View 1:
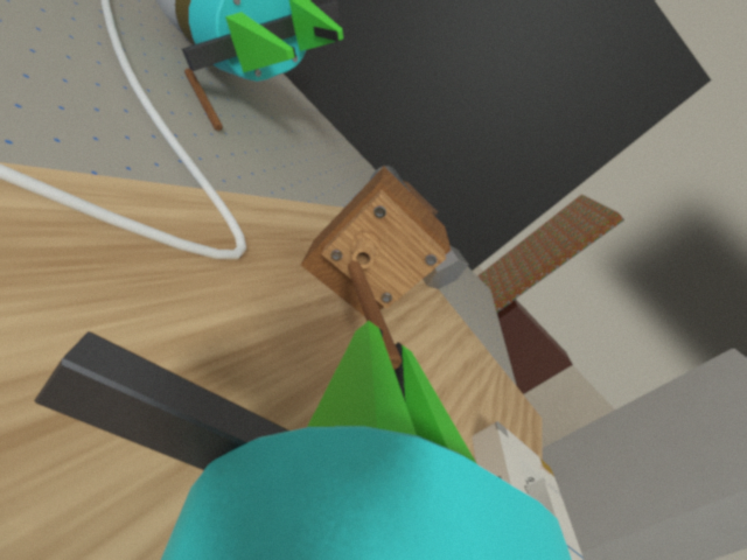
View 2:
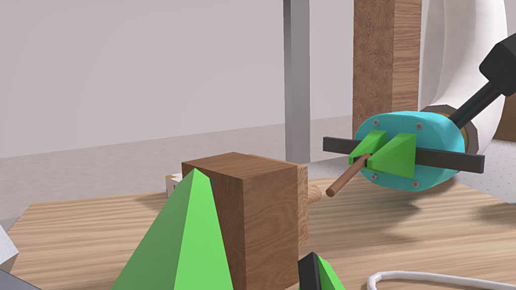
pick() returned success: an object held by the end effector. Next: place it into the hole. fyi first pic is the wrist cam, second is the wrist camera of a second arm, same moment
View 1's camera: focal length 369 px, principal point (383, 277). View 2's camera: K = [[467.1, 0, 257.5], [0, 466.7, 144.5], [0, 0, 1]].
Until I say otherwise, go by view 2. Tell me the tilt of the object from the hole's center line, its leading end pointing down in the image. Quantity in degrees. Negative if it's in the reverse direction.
15
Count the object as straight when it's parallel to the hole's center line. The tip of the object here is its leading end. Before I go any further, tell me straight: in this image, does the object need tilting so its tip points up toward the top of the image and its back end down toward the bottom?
Yes
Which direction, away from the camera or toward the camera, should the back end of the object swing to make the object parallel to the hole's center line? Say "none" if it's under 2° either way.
toward
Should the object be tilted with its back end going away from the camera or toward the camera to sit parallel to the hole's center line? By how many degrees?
toward, 9°
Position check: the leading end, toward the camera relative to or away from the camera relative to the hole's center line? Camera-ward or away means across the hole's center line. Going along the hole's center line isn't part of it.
toward
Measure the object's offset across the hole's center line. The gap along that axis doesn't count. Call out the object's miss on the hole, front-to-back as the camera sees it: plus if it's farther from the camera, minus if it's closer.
-1.9 mm
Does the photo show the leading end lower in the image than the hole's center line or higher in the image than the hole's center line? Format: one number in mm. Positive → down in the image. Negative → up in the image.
2.7
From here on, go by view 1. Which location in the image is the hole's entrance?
(363, 258)
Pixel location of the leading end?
(353, 265)
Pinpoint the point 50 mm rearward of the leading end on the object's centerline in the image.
(383, 340)
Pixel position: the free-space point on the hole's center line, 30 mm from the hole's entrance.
(355, 292)
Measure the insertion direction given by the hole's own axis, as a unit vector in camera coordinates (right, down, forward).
[0.04, -0.48, 0.88]
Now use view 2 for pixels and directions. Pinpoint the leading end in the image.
(329, 193)
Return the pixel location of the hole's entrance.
(315, 193)
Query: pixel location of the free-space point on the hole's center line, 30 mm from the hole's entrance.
(347, 182)
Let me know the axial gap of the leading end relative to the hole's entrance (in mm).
9.2 mm
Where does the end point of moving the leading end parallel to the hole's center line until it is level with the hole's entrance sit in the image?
(319, 196)
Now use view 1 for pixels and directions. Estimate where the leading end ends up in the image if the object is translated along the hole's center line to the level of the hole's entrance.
(356, 256)
